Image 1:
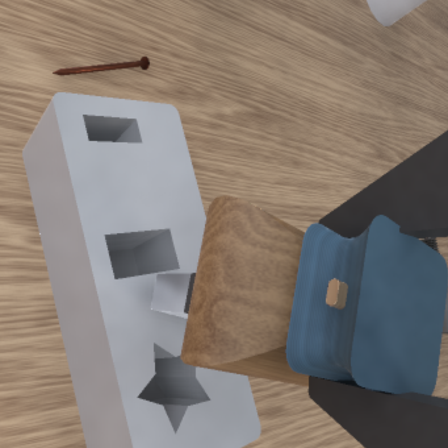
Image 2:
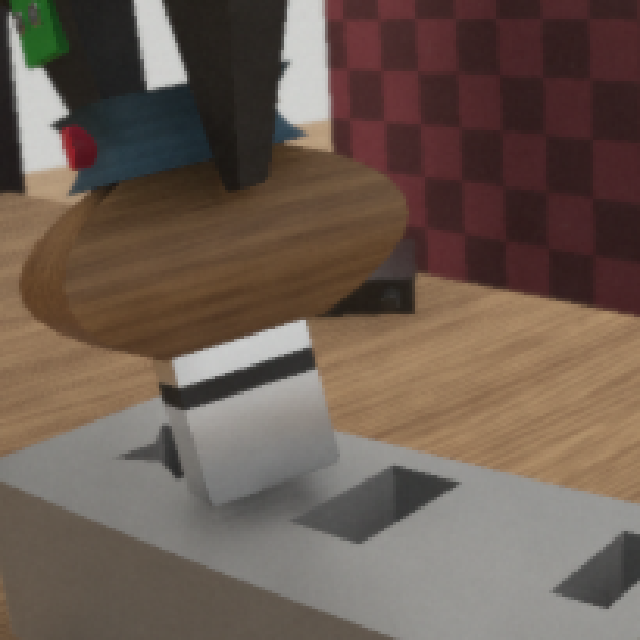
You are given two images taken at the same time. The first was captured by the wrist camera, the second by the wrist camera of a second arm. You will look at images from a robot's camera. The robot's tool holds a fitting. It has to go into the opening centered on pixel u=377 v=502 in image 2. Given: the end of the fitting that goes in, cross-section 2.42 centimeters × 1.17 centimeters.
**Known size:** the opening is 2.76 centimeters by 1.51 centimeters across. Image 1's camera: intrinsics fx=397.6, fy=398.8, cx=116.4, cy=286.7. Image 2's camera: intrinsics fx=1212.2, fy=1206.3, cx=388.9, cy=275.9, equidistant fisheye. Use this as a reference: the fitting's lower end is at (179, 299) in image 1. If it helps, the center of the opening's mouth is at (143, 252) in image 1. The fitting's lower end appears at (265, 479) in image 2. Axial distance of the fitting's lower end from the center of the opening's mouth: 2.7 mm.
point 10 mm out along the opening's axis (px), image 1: (160, 244)
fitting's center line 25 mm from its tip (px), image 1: (236, 303)
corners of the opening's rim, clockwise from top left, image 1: (104, 234), (169, 228), (179, 268), (114, 279)
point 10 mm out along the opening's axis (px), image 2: (374, 447)
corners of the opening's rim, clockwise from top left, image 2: (289, 521), (393, 464), (462, 482), (360, 544)
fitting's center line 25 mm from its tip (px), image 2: (228, 341)
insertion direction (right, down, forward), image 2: [0.05, 0.97, 0.25]
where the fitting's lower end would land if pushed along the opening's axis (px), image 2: (266, 493)
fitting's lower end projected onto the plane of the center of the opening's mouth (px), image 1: (174, 300)

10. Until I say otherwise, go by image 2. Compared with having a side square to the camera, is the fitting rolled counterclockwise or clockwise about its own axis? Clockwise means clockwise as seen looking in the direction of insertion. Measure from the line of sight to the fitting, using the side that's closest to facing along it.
counterclockwise

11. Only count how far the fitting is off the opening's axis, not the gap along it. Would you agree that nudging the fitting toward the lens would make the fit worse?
No

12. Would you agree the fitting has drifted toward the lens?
No

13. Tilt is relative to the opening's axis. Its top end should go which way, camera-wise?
Toward the camera.

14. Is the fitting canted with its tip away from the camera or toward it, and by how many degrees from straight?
Tip toward the camera, 8°

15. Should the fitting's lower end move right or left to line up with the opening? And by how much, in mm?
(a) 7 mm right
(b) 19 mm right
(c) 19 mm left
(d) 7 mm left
b

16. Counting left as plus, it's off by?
19 mm

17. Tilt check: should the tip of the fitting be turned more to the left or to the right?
left

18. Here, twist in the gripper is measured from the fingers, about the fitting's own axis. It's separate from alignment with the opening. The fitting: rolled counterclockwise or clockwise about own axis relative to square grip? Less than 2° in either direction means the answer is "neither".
clockwise

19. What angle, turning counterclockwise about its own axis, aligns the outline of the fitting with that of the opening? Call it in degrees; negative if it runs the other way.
22
